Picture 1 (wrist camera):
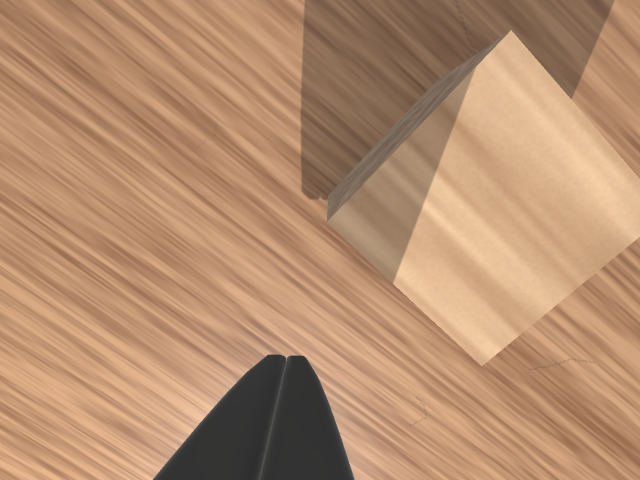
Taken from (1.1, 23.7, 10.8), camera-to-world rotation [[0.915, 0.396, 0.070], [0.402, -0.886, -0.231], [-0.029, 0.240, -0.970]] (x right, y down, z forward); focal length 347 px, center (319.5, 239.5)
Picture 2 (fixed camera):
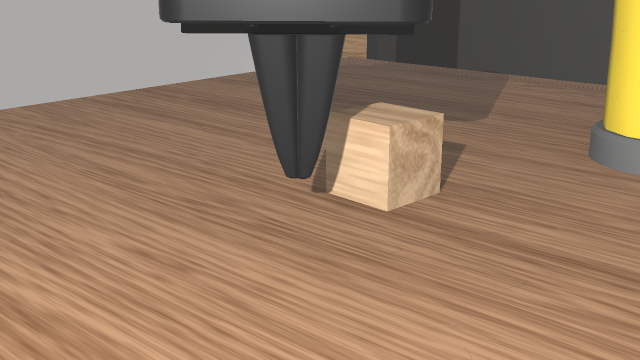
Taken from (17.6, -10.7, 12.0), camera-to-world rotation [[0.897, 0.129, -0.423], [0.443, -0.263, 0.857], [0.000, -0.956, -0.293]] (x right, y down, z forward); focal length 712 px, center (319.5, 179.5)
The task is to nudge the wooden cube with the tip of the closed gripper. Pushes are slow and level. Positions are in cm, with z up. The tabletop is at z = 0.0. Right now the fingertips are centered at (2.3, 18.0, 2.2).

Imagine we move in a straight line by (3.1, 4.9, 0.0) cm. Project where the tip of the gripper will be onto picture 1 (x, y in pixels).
(472, 254)

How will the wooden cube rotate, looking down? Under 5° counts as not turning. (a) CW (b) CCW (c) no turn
b
